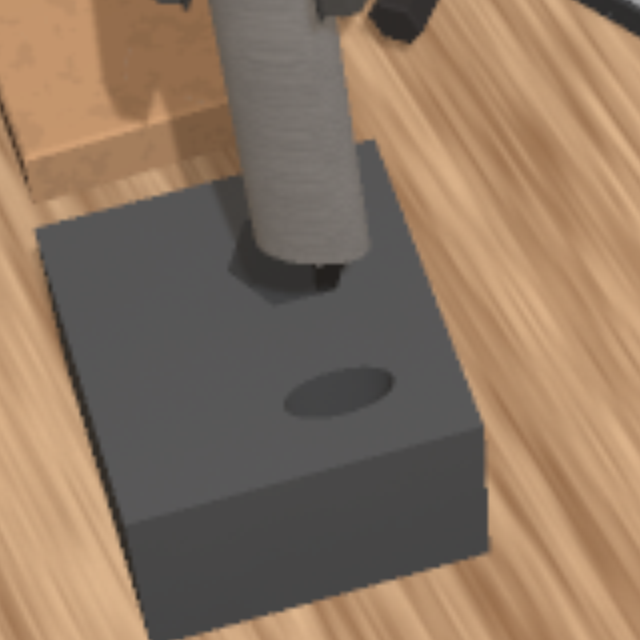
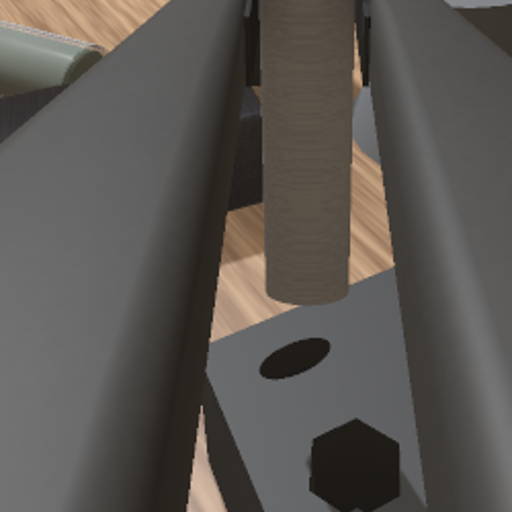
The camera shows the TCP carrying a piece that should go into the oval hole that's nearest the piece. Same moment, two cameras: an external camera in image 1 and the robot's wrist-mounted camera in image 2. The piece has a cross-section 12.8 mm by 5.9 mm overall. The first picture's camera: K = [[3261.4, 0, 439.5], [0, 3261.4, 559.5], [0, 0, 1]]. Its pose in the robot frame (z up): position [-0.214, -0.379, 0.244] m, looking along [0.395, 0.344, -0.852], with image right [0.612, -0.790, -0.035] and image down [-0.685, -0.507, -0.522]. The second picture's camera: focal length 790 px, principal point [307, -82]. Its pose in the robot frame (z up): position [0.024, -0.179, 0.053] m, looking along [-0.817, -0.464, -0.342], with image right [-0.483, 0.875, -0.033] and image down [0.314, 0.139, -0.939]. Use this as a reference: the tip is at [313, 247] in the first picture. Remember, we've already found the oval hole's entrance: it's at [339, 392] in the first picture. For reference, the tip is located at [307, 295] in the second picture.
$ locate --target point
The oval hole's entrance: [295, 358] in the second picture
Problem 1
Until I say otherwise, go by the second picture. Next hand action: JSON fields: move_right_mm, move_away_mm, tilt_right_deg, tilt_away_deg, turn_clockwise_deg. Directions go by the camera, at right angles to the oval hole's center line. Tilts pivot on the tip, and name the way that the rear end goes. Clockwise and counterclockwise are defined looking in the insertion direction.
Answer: {"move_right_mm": -2.3, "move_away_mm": 5.8, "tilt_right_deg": -2, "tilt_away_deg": -1, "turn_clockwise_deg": -26}

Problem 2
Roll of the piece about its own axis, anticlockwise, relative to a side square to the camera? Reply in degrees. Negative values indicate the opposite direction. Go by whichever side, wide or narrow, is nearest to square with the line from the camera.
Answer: 0

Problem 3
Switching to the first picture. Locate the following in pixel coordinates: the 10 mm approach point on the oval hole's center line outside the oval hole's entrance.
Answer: [333, 341]

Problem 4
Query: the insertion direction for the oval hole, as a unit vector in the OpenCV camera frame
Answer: [0.04, 0.52, 0.85]

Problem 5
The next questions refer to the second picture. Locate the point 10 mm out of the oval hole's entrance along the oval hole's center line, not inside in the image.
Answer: [293, 312]

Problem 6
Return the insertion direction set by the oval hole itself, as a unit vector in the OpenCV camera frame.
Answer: [0.03, 0.94, 0.34]

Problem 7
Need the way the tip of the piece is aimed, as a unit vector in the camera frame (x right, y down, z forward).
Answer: [0.00, 0.94, 0.33]

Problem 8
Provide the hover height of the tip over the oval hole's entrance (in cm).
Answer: 1.94

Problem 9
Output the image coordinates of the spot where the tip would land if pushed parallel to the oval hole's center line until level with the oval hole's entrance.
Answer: [311, 388]

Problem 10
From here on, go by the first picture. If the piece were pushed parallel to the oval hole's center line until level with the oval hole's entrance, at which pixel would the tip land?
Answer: [325, 349]

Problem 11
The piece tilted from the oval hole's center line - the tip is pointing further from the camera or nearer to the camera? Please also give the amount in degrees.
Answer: 0°
